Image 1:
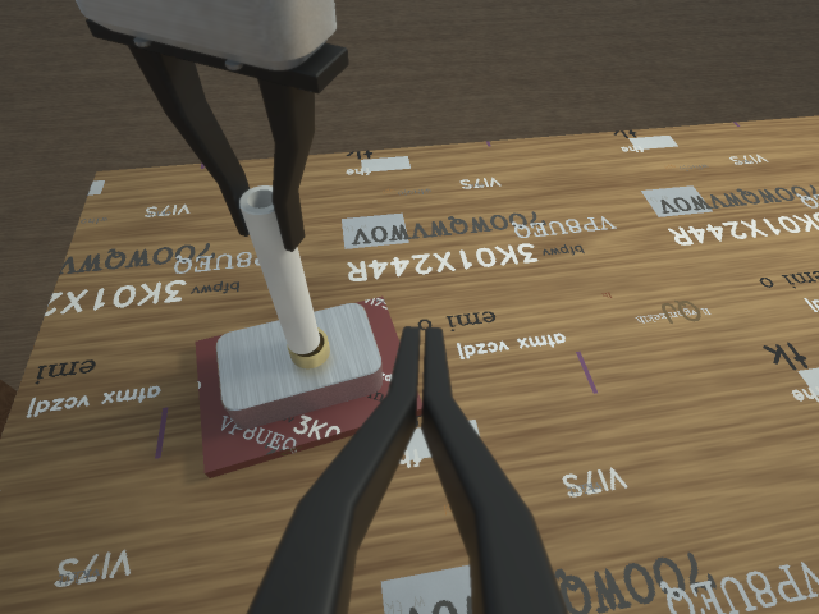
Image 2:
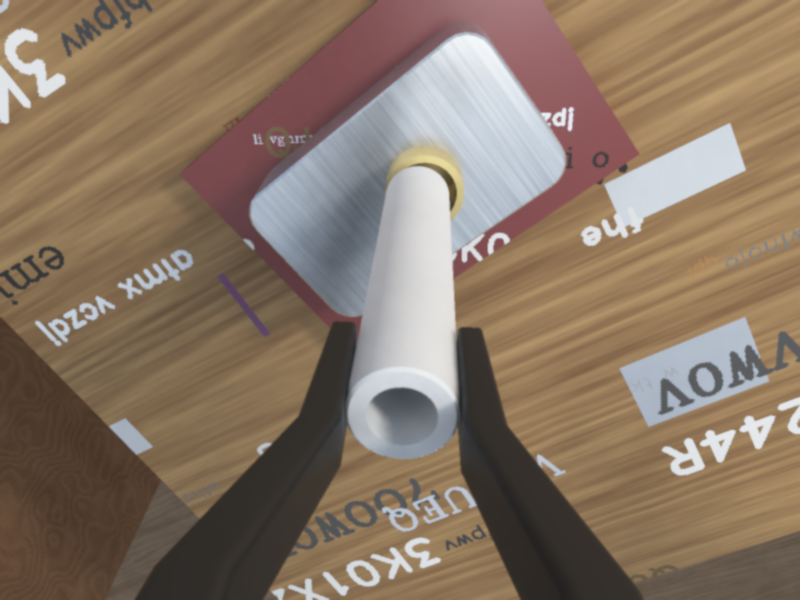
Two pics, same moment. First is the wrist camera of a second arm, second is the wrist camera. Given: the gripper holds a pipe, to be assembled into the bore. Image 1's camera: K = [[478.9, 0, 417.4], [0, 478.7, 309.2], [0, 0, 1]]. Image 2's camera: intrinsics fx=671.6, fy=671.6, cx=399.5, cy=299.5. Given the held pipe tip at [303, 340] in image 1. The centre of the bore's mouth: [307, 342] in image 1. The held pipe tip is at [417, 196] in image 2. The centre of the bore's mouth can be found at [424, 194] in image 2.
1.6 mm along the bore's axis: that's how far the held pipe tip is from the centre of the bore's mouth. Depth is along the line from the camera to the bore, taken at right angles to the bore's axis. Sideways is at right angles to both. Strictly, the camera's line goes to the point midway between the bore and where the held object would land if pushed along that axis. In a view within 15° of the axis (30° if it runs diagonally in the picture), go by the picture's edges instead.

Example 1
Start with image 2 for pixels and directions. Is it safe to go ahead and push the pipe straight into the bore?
Not yet. Shift the pipe 2 mm right. Then slide it straight in.
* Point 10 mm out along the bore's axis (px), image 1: [305, 333]
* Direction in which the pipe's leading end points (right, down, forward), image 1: [-0.02, 0.62, 0.79]
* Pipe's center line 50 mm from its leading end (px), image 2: [412, 264]
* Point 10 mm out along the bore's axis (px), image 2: [424, 205]
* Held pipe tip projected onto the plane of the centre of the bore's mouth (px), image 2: [417, 195]
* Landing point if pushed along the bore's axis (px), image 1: [304, 342]
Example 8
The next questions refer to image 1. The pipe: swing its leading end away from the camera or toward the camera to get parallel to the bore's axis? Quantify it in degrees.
Away, 1°
